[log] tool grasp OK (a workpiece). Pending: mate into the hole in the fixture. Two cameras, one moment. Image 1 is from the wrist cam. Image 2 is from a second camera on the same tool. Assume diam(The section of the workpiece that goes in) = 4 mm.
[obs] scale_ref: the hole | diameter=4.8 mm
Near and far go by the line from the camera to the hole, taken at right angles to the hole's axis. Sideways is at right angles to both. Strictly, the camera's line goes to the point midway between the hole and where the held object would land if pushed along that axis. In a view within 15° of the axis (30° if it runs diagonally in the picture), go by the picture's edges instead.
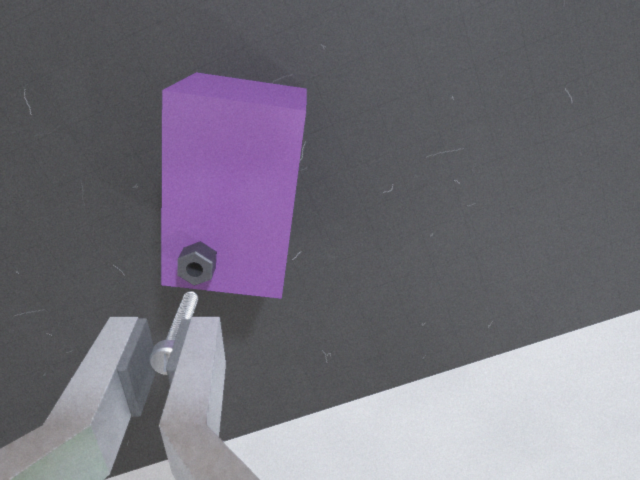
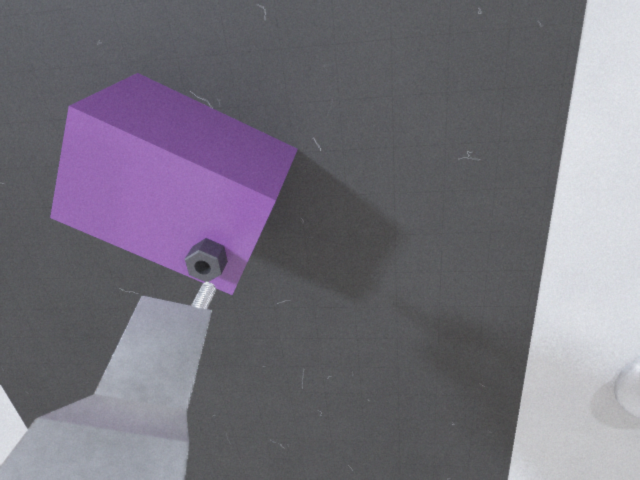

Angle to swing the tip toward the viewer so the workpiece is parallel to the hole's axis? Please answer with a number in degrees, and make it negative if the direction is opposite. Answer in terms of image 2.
+1
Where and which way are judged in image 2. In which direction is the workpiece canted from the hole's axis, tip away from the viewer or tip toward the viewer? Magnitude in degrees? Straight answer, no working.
away, 1 degree
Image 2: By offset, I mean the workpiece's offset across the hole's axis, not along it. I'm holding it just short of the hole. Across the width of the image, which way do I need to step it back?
To the left.
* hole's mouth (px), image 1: [194, 269]
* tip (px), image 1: [191, 297]
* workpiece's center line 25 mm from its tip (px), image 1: [167, 358]
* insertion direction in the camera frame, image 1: [-0.02, -0.42, 0.91]
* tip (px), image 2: [209, 287]
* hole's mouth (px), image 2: [202, 267]
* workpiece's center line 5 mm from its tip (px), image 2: [203, 299]
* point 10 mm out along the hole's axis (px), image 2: [190, 288]
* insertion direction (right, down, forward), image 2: [0.11, -0.50, 0.86]
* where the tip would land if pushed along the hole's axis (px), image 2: [217, 271]
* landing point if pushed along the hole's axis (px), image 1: [197, 282]
